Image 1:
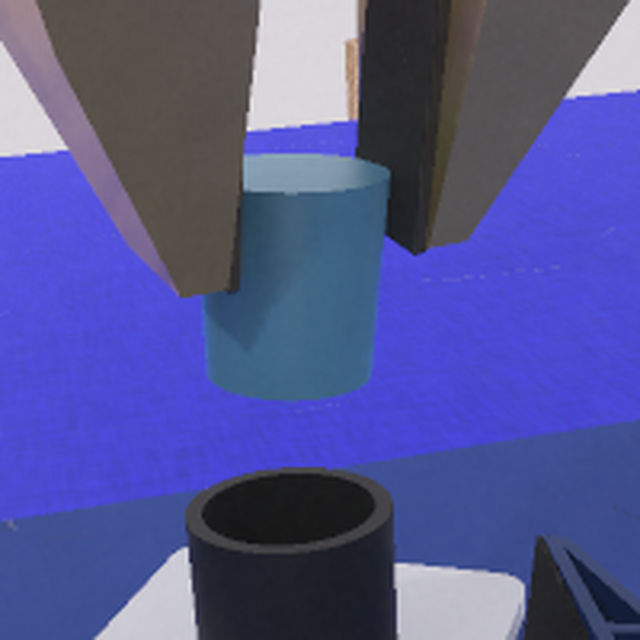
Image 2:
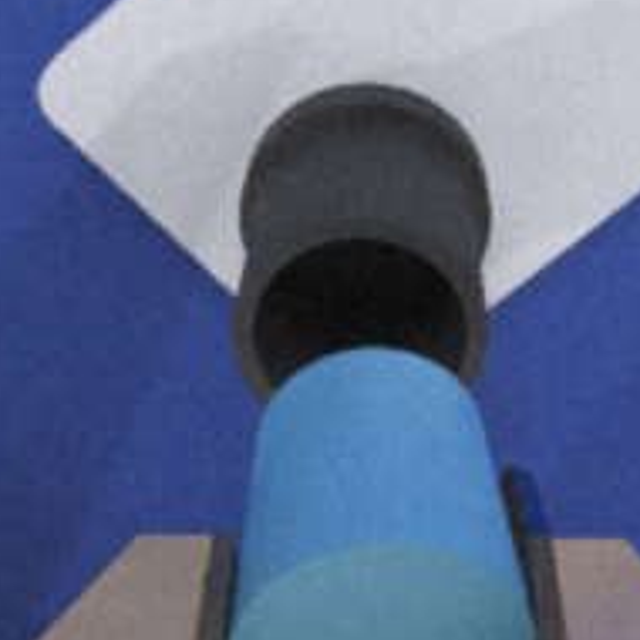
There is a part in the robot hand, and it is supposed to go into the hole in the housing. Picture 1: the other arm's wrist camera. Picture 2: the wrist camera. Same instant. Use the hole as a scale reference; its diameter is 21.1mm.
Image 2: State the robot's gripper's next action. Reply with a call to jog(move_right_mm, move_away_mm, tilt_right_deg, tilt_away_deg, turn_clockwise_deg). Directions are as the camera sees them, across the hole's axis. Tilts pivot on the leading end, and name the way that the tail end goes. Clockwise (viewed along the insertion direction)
jog(-1.3, 0.0, -3, -3, 0)
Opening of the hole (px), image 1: [288, 507]
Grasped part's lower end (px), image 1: [288, 371]
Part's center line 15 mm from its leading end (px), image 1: [290, 245]
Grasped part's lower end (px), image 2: [370, 443]
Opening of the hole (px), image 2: [360, 334]
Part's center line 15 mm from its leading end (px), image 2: [378, 576]
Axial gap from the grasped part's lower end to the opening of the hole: 17.1 mm
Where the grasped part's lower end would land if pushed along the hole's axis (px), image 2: [373, 334]
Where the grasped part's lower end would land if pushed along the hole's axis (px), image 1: [297, 504]
